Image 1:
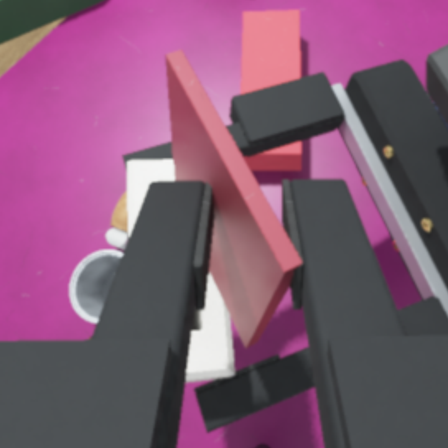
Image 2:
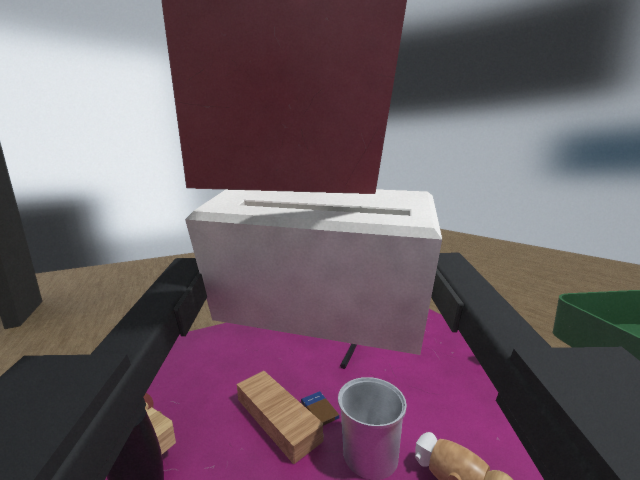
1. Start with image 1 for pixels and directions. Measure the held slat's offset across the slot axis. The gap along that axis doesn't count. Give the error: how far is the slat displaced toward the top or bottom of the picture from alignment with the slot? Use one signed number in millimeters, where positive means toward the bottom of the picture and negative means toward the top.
+8.2 mm
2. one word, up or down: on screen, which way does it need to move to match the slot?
up
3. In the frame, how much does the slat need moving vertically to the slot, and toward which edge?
8.2 mm, toward the top edge
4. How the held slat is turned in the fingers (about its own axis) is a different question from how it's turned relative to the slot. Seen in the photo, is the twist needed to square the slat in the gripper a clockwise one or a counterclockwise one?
It's a clockwise twist.
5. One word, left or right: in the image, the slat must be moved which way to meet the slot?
left
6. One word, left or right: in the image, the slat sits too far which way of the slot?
right
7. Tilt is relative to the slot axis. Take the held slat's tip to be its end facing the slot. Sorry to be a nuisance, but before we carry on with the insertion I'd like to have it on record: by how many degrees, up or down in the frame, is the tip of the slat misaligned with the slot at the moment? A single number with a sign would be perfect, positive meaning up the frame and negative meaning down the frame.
-5°
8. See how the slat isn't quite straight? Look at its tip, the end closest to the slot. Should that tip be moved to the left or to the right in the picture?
Left
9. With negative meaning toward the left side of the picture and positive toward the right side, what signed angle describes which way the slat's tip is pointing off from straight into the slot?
+4°
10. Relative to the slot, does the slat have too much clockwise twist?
No.
